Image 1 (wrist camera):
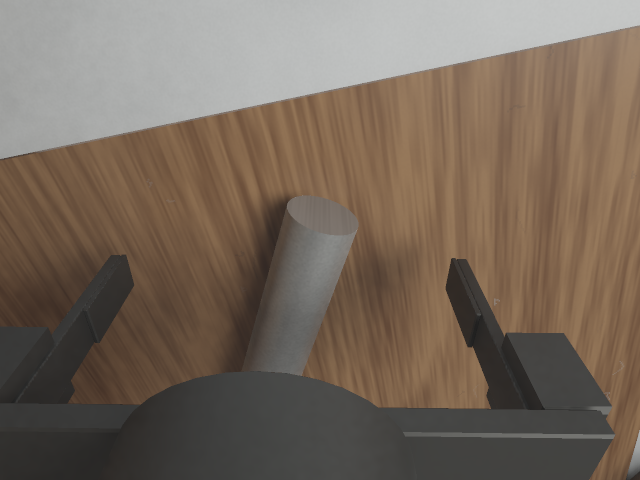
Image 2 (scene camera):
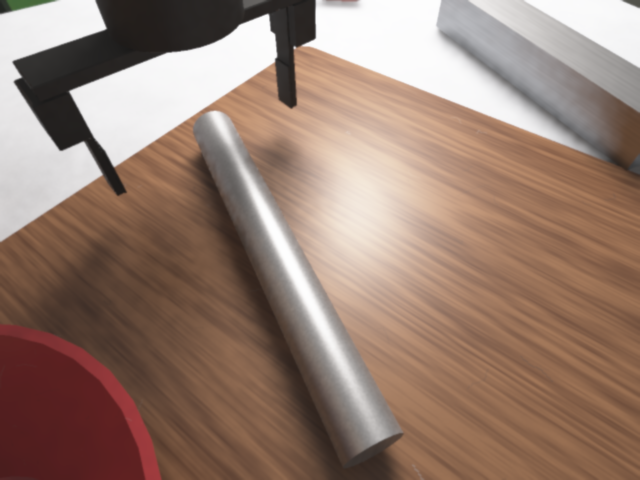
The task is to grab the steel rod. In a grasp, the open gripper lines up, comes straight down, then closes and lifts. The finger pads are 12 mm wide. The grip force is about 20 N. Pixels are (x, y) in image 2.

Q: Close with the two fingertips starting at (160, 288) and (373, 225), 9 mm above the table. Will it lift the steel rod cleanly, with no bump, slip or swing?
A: Yes.
